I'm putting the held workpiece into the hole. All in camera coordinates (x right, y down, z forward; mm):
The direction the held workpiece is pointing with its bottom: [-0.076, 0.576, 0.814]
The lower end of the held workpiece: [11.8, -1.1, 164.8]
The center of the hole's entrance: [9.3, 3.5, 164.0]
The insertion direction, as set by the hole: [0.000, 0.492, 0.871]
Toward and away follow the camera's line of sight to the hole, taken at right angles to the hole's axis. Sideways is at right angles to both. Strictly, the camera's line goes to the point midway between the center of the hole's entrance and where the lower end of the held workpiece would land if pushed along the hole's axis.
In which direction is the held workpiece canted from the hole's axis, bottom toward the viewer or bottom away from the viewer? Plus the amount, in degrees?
Toward, 6°
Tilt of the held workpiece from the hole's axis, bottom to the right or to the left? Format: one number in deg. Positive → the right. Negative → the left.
-4
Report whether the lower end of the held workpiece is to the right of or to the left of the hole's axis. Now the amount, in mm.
Right, 2.0 mm
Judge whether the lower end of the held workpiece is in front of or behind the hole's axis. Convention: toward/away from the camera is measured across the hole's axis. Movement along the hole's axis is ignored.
Behind
